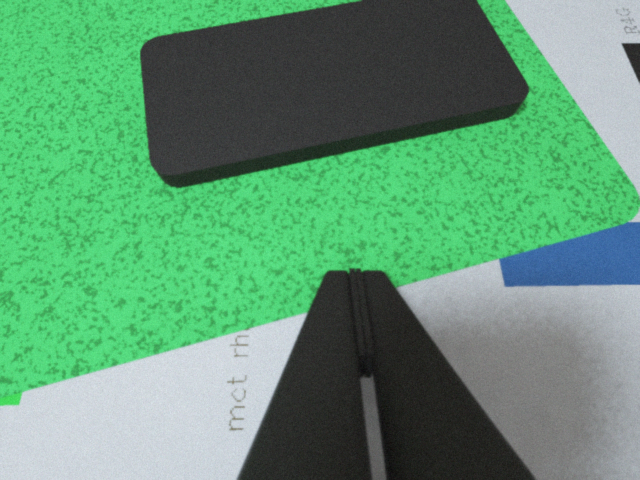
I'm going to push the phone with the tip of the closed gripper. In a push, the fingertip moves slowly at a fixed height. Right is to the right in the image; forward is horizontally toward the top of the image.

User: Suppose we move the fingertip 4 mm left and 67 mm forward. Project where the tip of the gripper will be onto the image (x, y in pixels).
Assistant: (336, 103)

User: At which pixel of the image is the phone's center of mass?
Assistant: (329, 76)

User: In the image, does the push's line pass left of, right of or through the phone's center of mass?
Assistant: Through it

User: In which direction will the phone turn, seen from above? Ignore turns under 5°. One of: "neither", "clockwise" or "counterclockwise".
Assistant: neither
